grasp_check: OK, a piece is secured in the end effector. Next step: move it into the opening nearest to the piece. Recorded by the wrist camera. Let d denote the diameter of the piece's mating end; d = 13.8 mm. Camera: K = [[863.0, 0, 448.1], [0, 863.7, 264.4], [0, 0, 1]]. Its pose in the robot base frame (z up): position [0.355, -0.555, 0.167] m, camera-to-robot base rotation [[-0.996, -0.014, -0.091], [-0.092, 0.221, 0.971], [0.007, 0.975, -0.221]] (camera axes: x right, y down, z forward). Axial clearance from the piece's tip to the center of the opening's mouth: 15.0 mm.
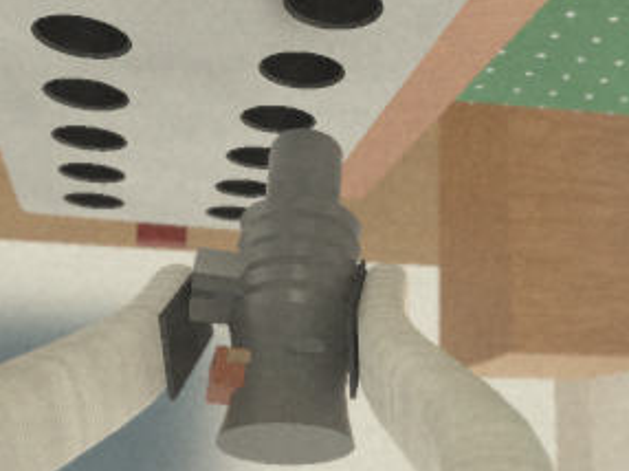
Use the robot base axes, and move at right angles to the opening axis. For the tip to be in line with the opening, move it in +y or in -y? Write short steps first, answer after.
Move right ≈ -1.4 mm, along [-1.00, 0.08, 0.00]
Move away from the camera ≈ -2.9 mm, along [0.08, 1.00, 0.00]
y: -1.4 × 0.08 + -2.9 × 1.0 = -3.0 mm
Final answer: -y
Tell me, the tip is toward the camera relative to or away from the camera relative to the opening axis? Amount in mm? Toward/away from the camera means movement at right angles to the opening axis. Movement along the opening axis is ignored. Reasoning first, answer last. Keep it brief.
Tip at (306, 149), opening at (302, 71)
Gap along the axis ≈ 15.0 mm
Pushed straight in, it lands at (309, 78)
Its miss has a component of 6.5 px away from the camera
Scale that way ≈ 2.2 px/mm
Offset = 6.5 / 2.2 = 3.0 mm
Final answer: Away, 3.0 mm
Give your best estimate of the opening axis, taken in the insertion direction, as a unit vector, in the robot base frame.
[0.00, 0.00, -1.00]
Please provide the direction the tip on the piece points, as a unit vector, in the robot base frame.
[-0.01, 0.28, -0.96]
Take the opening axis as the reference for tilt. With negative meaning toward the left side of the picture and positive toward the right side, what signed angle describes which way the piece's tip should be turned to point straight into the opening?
-2°
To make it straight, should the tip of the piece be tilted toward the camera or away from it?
The tip should be tilted 16° toward the camera.
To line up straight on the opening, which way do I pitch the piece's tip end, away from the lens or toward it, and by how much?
Toward the lens, 16°
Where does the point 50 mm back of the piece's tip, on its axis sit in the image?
(289, 394)
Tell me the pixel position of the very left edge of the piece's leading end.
(272, 147)
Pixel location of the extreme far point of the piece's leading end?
(305, 169)
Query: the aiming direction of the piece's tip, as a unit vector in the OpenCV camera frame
[-0.02, -0.87, 0.49]
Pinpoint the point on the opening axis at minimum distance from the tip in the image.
(299, 144)
